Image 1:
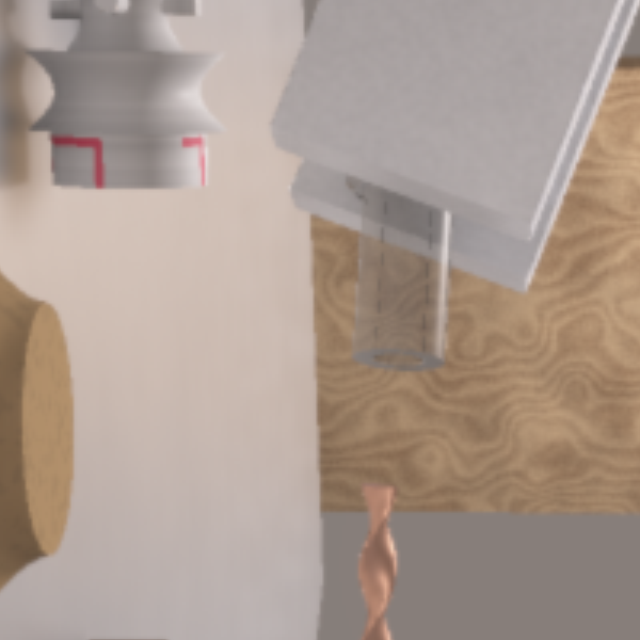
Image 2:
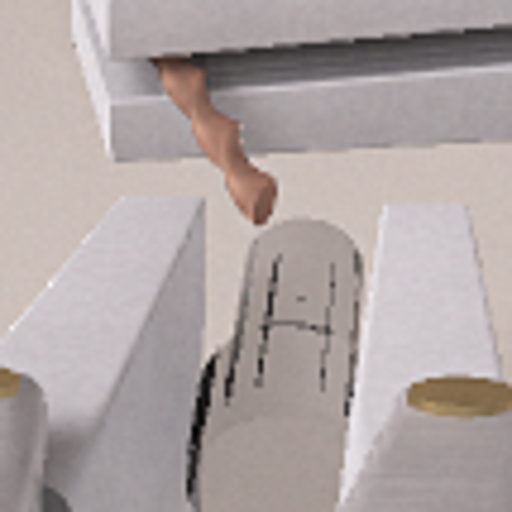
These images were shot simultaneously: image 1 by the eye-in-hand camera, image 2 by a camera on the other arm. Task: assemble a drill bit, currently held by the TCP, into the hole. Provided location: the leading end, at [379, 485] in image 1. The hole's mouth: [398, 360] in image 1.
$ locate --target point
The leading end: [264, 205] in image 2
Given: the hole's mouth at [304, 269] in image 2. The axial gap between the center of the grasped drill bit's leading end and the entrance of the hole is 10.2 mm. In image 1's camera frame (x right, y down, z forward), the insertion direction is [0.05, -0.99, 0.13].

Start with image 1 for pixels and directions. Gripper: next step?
Tilt the drill bit's back end 22 degrees toward the camera, pivoting on its leading end. Move the drill bit 0.1 cm right and 0.3 cm toward the camera. Then guide it straight in.
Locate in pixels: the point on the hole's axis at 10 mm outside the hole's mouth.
[391, 478]
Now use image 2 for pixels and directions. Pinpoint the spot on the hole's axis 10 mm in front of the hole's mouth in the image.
[313, 193]
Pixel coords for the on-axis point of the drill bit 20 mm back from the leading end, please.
[182, 75]
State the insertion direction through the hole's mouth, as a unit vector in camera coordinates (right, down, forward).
[0.02, 0.44, -0.90]
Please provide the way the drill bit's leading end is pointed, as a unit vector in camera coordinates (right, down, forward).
[0.39, 0.43, -0.81]
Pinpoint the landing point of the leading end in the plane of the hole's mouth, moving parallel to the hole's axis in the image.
[252, 283]
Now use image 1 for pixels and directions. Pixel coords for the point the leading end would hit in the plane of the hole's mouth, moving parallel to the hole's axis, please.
[387, 368]
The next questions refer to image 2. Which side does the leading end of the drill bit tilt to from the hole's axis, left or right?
Right
